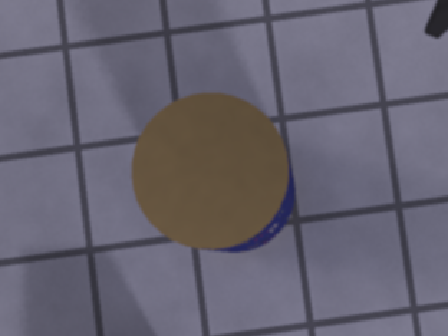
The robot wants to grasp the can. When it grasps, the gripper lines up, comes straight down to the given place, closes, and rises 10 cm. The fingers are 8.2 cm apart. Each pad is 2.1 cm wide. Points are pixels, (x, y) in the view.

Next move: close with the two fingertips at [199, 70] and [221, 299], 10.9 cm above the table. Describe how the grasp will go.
It's held firmly, and lifts cleanly.
